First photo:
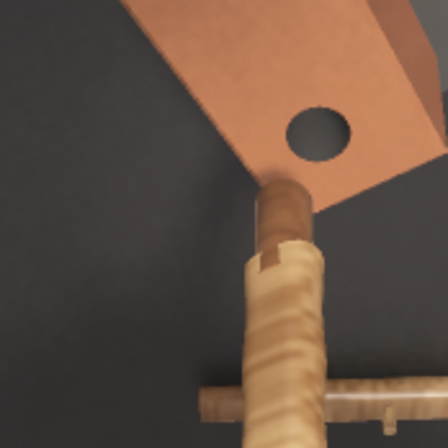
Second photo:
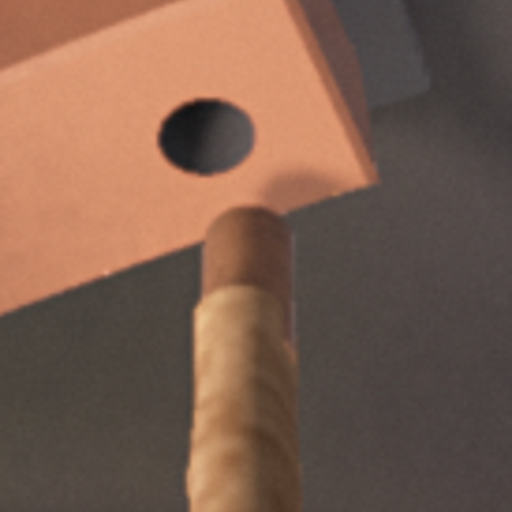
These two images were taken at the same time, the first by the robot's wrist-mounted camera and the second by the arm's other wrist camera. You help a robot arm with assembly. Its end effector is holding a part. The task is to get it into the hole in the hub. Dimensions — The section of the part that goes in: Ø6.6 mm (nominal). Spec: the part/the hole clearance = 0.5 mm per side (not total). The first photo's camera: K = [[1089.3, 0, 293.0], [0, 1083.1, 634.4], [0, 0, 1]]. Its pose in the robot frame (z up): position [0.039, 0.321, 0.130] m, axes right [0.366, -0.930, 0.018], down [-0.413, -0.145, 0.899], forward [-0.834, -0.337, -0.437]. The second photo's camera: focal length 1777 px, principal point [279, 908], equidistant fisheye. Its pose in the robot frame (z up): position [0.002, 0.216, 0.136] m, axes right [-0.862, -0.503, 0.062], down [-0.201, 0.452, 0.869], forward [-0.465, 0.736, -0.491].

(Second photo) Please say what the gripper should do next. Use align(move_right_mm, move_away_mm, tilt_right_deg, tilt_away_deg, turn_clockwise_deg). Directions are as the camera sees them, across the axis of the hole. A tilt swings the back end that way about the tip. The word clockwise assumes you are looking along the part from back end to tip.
align(-2.6, -4.6, 3, 0, 0)
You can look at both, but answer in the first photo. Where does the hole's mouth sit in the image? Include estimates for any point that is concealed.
[318, 135]
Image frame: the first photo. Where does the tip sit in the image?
[284, 201]
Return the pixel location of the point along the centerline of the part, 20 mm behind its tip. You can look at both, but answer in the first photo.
[284, 329]
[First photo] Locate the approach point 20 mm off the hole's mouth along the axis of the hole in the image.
[323, 265]
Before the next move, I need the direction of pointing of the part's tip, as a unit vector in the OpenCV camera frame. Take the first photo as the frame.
[0.00, -0.87, 0.49]
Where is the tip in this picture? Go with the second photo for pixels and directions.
[249, 237]
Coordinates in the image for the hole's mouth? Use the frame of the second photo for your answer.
[206, 137]
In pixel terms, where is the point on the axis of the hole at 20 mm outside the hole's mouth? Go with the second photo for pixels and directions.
[216, 309]
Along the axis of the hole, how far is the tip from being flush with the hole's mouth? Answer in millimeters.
6.7 mm
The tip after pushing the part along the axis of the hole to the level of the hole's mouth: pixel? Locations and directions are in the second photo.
[244, 182]
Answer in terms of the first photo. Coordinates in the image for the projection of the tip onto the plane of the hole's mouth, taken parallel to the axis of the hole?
[283, 160]
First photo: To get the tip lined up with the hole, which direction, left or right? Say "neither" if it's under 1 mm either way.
Right
